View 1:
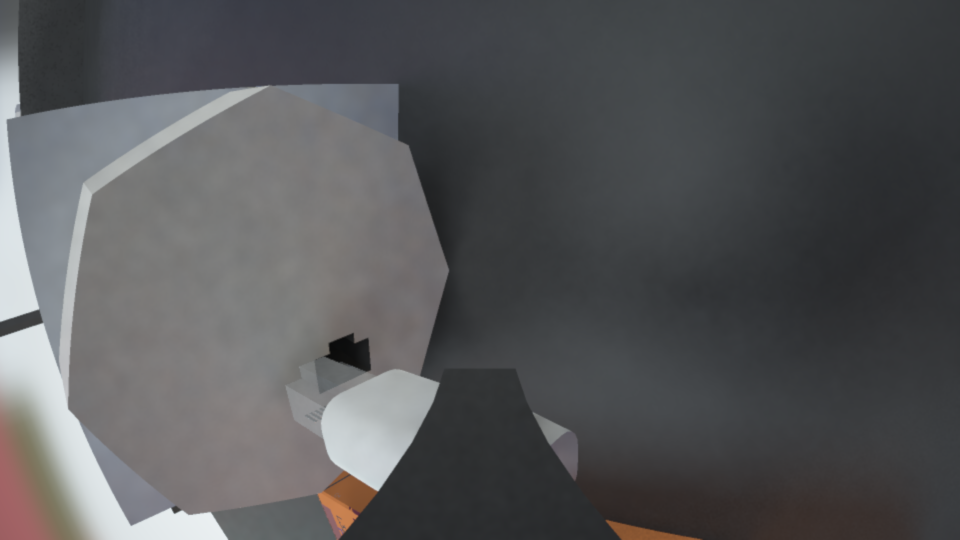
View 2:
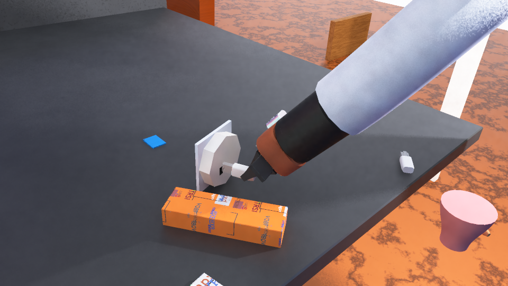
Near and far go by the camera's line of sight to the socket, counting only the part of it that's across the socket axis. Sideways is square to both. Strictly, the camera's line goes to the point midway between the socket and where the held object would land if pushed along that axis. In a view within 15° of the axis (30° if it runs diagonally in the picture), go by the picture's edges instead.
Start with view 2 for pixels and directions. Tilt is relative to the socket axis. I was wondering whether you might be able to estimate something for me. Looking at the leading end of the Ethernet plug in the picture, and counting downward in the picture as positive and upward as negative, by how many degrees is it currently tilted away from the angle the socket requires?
+6°

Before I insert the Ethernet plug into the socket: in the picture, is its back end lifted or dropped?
Lifted

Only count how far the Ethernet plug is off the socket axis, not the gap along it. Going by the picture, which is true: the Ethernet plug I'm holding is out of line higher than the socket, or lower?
higher

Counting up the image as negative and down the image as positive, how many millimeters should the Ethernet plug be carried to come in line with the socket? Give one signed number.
+6.0 mm

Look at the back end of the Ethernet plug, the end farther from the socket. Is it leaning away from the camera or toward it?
Away

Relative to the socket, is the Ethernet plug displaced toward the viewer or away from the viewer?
Toward the viewer
